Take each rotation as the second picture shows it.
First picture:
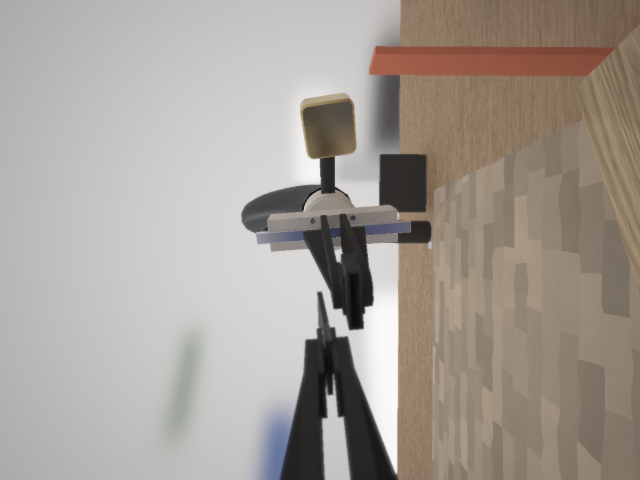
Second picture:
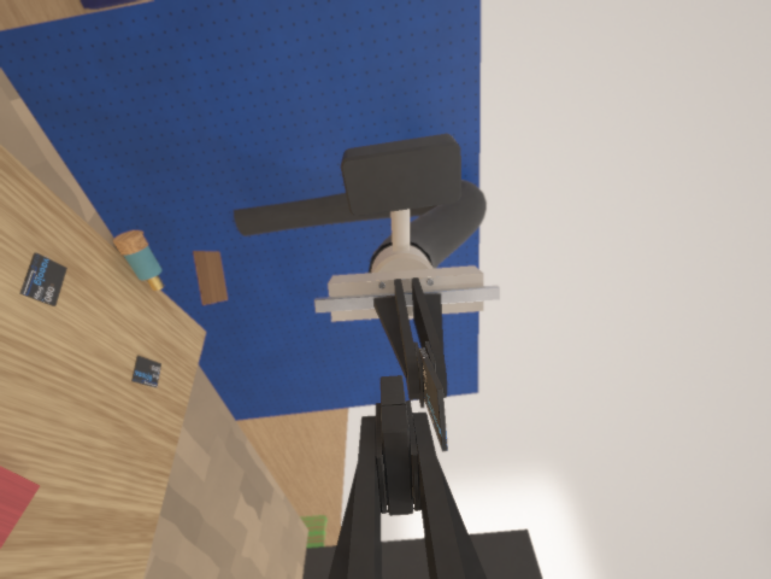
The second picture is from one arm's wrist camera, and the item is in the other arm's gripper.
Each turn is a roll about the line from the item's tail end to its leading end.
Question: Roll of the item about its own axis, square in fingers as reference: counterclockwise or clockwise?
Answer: counterclockwise
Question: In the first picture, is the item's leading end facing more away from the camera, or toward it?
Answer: away
